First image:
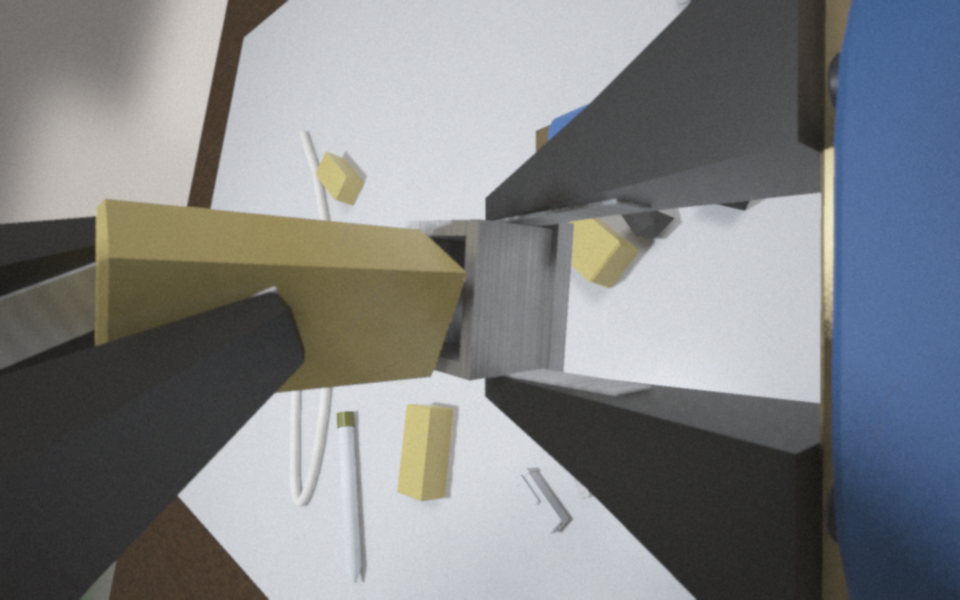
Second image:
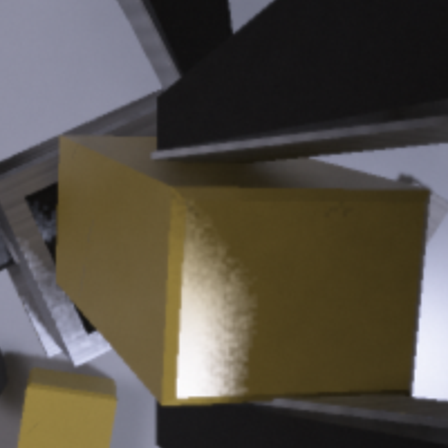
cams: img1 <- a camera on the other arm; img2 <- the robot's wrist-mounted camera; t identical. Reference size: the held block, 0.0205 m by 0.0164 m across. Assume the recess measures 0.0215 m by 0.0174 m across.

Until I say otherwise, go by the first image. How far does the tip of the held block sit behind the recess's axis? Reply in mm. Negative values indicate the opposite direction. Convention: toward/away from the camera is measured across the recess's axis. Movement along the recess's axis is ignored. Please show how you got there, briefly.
Leading end at [429, 302], recess at [430, 295]
Gap along the axis ≈ 1.6 mm
Pushed straight in, it lands at [436, 302]
Its miss has a component of 6.3 px toward the viewer
Scale that way ≈ 3.53 px/mm
Offset = 6.3 / 3.53 = 1.8 mm
Answer: -1.8

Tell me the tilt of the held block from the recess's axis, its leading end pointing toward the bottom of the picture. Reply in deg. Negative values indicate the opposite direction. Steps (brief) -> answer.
Leading end at [429, 302]
30 mm back along its center line: [249, 302]
If it were straight, that would be at [257, 305]
The difference has a component of 2.9 px toward the top of the picture
At about 7.19 px/mm, that's 2.9 / 7.19 = 0.4 mm
Its rear end leans asin(0.4 / 30) = 1° that way, so its leading end points toward the bottom of the picture
Answer: 1

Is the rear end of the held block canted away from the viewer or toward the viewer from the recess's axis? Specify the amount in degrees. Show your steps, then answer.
Leading end at [429, 302]
30 mm back along its center line: [249, 302]
If it were straight, that would be at [257, 305]
The difference has a component of 10.3 px away from the viewer
At about 2.78 px/mm, that's 10.3 / 2.78 = 3.7 mm
Its rear end leans asin(3.7 / 30) = 7° that way, so its leading end points toward the viewer
Answer: away, 7°

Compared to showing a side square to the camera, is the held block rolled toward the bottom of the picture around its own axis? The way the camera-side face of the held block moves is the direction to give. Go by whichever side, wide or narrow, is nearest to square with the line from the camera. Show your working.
Across its leading end, its midline runs from [416, 345] to [444, 254]
Square to the camera, that would run from [429, 355] to [429, 249]
So it's rolled about 31° toward the bottom of the picture
Answer: yes

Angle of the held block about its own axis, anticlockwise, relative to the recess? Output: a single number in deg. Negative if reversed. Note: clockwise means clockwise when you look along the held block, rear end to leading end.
-25

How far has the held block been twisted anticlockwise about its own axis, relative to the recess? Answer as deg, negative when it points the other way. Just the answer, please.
-25
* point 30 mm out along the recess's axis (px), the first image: [264, 295]
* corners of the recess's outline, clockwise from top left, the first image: [404, 235], [466, 235], [459, 362], [399, 346]
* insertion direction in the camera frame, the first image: [0.71, -0.01, 0.70]
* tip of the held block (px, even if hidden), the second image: [145, 208]
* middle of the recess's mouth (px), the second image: [140, 227]
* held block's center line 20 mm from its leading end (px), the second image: [196, 237]
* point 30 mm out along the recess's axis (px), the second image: [205, 242]
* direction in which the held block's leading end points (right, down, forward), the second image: [-0.24, -0.19, 0.95]
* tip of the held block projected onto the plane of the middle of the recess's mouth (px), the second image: [142, 208]

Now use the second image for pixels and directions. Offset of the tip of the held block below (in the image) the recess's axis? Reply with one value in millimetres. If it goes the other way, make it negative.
-2.2

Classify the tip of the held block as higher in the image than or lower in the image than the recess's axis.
higher

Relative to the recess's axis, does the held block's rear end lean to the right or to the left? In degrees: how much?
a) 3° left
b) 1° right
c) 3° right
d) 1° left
c

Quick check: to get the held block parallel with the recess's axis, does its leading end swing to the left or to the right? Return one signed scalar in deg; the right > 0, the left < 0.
3
